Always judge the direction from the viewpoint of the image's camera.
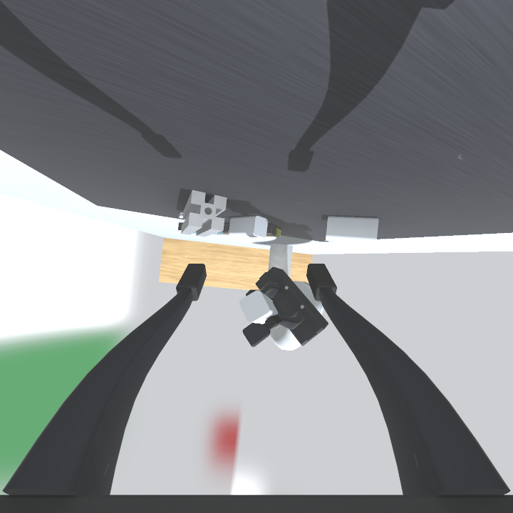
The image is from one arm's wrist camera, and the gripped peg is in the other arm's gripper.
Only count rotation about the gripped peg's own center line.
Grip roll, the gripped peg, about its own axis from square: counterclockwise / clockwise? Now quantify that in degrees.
9 deg clockwise
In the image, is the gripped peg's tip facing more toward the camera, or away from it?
Toward
